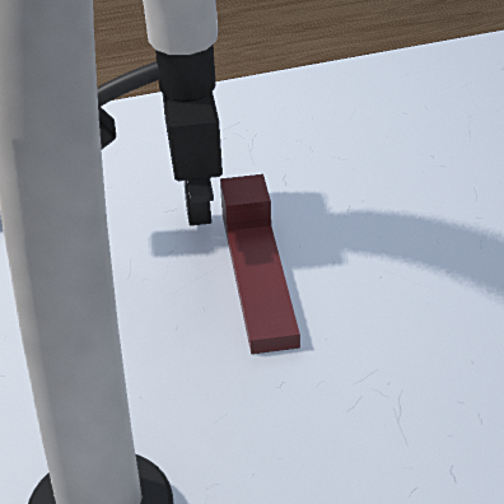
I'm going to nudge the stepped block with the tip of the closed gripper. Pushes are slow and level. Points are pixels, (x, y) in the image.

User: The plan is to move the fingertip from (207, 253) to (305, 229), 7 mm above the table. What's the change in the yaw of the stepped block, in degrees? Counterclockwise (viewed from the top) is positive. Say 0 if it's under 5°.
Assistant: -36
